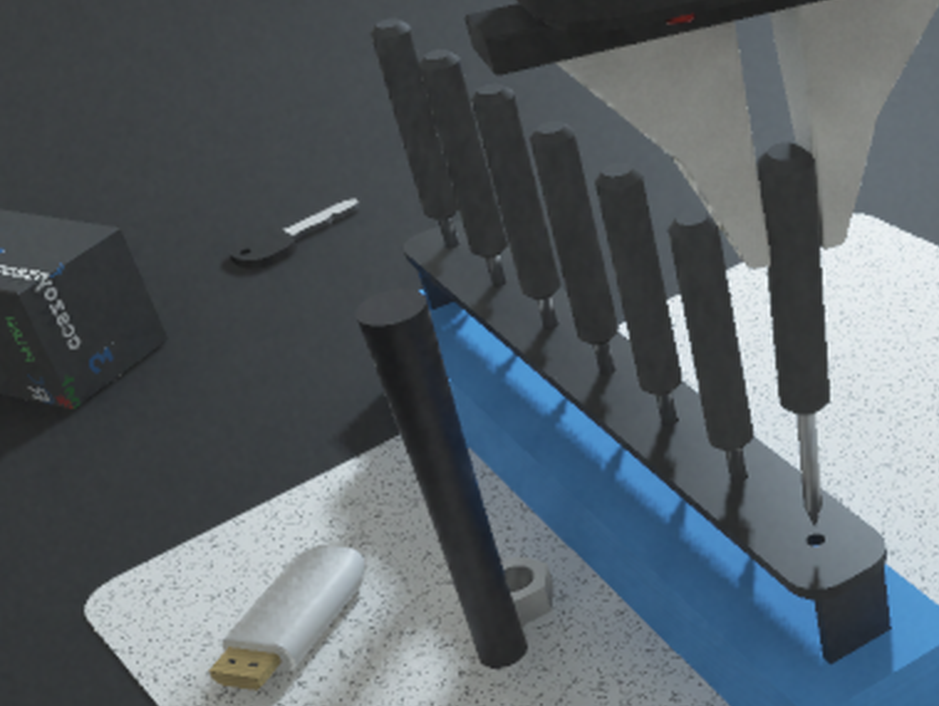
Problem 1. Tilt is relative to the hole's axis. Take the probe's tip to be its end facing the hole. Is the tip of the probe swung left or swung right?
It's swung left.
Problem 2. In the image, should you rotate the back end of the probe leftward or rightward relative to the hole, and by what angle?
Leftward, 3°
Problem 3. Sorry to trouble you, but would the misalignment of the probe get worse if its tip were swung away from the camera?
Yes
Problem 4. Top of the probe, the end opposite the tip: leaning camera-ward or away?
Camera-ward
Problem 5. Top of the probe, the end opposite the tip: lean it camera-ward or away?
Away
